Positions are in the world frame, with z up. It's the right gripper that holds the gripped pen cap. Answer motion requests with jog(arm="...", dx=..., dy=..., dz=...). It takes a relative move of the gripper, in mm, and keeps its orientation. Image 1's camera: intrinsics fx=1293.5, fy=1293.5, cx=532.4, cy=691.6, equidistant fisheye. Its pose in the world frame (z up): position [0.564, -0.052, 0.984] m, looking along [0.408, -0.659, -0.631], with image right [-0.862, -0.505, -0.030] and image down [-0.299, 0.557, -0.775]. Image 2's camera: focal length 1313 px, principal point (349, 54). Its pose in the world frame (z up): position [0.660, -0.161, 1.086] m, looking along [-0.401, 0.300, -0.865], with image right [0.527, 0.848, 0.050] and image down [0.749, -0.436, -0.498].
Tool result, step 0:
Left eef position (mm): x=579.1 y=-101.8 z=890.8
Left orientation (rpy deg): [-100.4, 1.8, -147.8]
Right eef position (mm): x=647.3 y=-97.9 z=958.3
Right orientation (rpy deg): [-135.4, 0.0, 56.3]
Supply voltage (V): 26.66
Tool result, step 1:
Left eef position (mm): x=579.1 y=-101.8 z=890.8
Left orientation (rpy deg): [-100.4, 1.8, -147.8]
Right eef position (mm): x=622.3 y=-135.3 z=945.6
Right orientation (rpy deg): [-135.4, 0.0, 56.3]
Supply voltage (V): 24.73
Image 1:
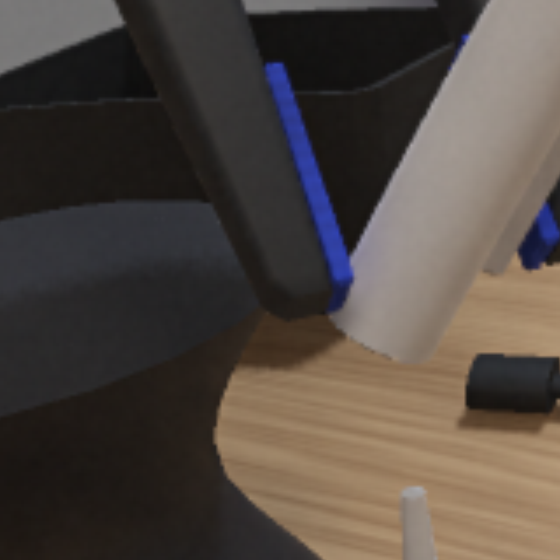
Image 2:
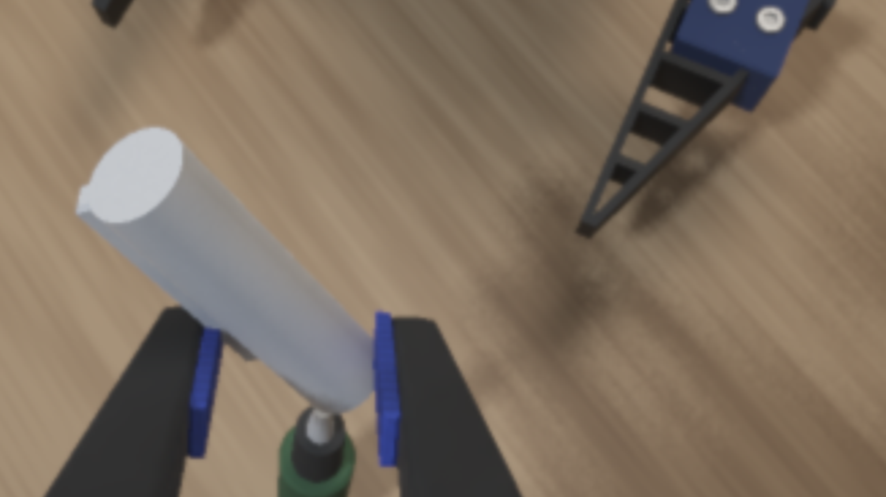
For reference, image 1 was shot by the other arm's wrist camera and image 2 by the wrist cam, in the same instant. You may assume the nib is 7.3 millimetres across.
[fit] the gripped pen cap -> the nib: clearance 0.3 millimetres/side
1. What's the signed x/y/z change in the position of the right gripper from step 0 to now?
x=-25.0 y=-37.4 z=-12.7
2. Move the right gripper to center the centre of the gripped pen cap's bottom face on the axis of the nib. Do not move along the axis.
jog(arm="right", dx=-1.1, dy=-1.4, dz=0.0)
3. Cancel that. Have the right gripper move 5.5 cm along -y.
jog(arm="right", dx=0.0, dy=-55.0, dz=0.0)
